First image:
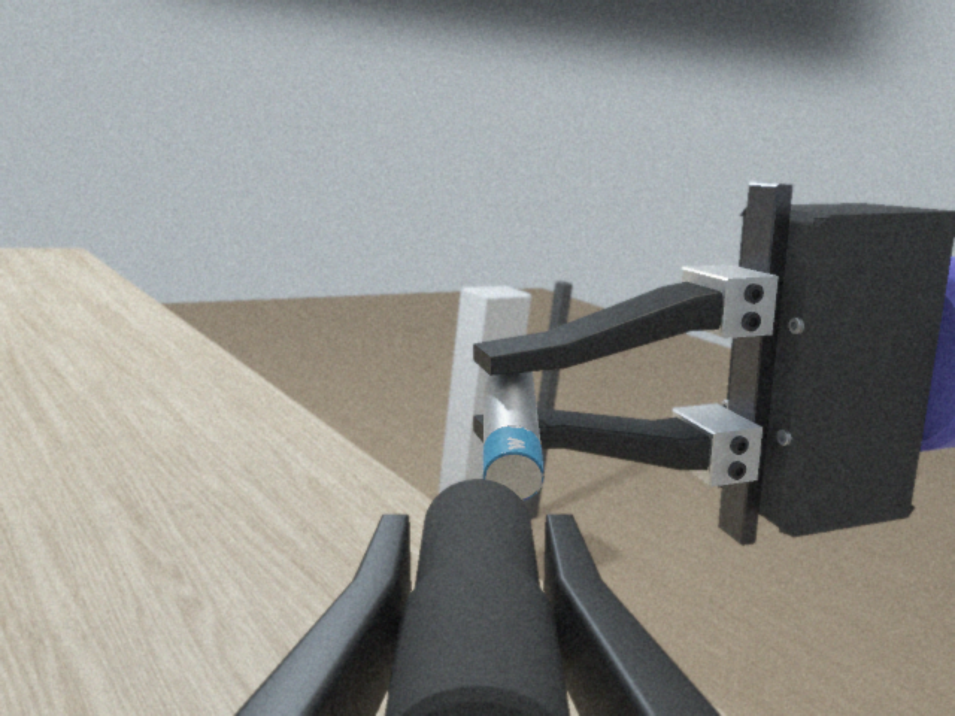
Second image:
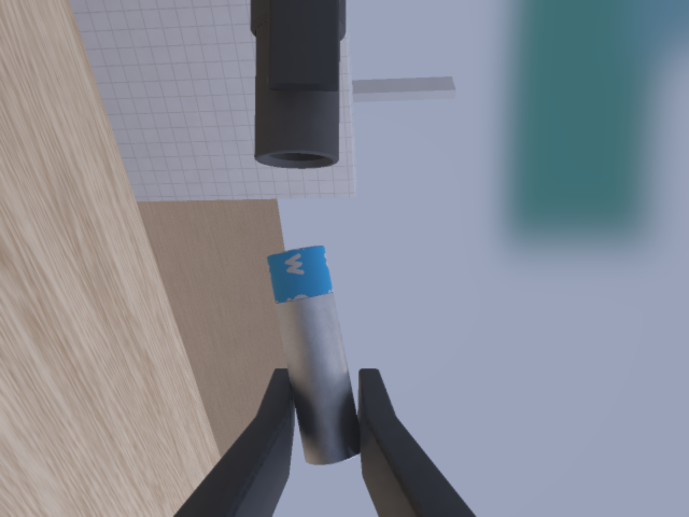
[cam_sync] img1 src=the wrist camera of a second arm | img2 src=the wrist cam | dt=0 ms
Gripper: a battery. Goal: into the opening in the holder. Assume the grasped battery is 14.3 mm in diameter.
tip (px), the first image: (513, 478)
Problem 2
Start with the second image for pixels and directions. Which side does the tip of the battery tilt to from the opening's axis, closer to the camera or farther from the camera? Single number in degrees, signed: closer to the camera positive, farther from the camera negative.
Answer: -1
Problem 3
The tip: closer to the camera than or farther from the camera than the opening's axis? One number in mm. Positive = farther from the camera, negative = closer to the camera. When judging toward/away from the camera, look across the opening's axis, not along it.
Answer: -8.4
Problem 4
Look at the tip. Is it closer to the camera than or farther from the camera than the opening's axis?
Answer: closer
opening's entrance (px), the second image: (296, 161)
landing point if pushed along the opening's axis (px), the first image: (518, 526)
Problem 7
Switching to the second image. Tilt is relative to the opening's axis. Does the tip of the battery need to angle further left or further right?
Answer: Further right
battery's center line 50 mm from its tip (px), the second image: (334, 454)
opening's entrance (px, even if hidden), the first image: (477, 527)
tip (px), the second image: (295, 250)
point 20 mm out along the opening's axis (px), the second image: (296, 238)
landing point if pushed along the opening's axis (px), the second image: (296, 154)
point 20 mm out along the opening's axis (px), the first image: (477, 486)
